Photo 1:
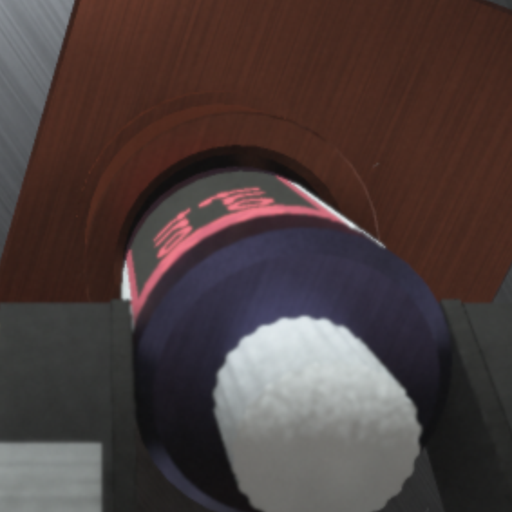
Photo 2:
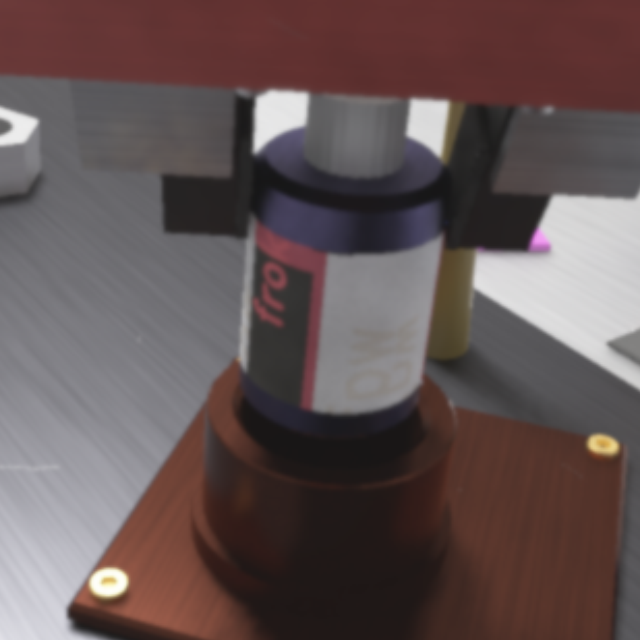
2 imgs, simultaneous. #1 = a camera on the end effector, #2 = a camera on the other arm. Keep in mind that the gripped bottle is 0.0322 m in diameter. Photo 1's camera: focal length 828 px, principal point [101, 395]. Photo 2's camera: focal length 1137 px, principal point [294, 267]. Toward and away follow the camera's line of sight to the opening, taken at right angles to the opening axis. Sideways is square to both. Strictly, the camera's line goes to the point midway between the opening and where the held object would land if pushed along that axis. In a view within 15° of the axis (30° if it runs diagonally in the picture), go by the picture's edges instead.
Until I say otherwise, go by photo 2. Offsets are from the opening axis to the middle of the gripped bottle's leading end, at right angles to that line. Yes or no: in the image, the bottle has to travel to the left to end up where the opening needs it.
No
